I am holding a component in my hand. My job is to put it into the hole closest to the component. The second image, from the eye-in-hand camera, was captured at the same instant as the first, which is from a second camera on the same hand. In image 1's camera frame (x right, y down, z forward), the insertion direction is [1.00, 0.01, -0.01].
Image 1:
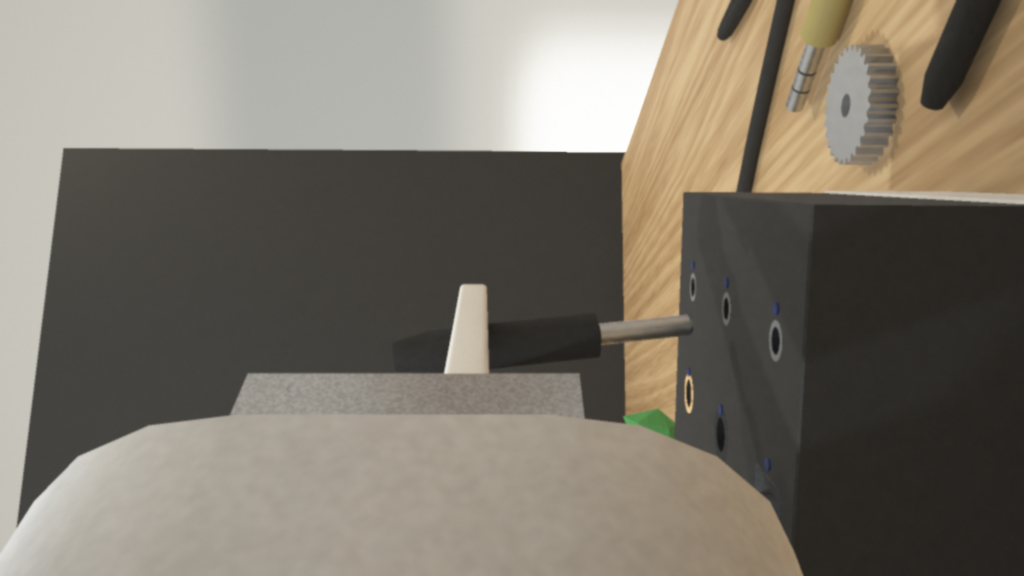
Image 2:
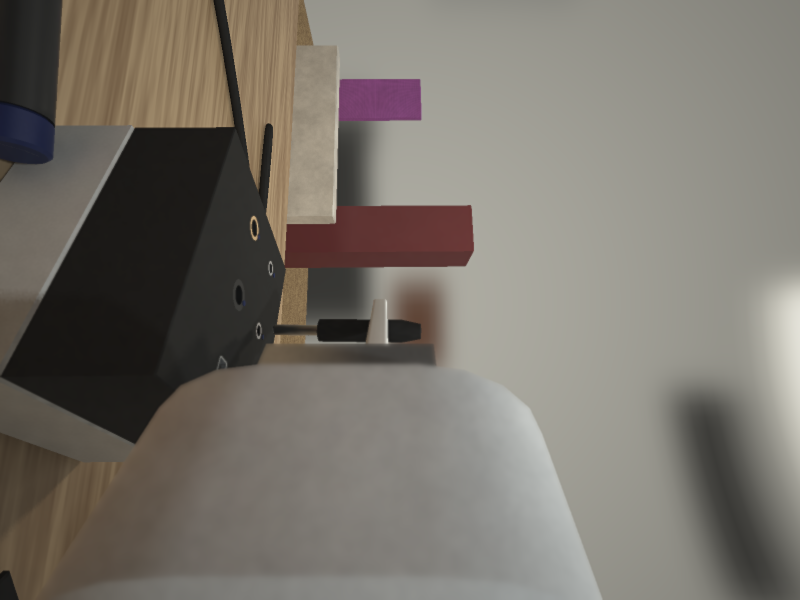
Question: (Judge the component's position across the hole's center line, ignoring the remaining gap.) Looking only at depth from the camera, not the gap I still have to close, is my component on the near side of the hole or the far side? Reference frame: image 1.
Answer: It's on the near side.
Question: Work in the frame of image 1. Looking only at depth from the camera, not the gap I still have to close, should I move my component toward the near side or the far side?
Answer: Toward the far side.
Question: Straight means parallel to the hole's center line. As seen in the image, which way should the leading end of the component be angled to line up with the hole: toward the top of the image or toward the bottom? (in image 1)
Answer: bottom
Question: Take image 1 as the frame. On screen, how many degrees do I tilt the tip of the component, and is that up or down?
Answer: 7°, down
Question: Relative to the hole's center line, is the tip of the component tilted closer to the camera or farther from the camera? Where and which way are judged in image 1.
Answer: farther
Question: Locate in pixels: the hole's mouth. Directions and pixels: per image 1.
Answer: (726, 308)
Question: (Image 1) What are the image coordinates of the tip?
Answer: (691, 324)
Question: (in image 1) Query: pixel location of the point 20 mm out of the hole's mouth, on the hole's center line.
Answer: (620, 307)
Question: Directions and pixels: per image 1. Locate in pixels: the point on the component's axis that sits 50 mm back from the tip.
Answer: (425, 353)
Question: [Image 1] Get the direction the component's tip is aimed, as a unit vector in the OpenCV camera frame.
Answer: [0.99, -0.10, 0.05]
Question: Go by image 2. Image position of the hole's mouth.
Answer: (258, 330)
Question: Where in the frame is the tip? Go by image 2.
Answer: (274, 329)
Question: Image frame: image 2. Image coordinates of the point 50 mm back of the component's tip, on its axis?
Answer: (405, 331)
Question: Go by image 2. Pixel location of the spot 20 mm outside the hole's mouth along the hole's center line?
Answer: (310, 330)
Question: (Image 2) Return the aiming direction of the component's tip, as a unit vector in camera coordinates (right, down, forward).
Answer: [-0.99, 0.00, 0.11]
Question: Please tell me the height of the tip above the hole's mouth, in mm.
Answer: 6.8 mm
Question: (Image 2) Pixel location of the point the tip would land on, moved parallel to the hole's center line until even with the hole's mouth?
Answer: (256, 329)
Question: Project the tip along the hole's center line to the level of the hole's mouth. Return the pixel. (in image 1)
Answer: (727, 325)
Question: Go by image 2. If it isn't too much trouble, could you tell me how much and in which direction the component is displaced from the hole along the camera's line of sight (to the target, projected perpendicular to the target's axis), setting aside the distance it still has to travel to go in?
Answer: 3.1 mm toward the camera
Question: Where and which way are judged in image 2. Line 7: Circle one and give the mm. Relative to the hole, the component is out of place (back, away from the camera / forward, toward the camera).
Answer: Forward, toward the camera, 3.1 mm
